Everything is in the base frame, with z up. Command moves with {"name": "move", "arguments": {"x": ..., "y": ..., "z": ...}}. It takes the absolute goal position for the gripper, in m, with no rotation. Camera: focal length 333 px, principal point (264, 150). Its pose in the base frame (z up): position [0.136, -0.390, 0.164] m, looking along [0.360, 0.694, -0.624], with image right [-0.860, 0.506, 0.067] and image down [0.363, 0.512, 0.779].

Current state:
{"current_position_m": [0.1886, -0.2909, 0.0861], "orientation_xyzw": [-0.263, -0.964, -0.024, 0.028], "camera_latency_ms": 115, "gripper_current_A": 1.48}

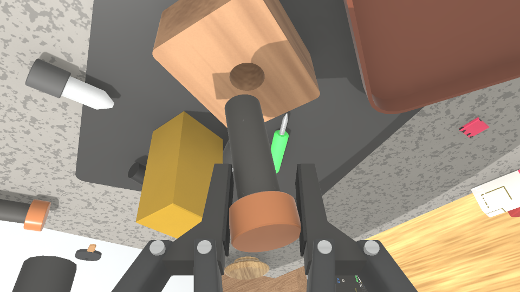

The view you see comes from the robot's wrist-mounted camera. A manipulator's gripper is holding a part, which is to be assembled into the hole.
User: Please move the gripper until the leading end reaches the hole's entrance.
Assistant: {"name": "move", "arguments": {"x": 0.1832, "y": -0.2943, "z": 0.0710}}

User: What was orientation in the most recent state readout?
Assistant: [-0.263, -0.964, -0.024, 0.028]

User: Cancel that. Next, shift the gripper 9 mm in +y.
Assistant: {"name": "move", "arguments": {"x": 0.1886, "y": -0.2819, "z": 0.0861}}
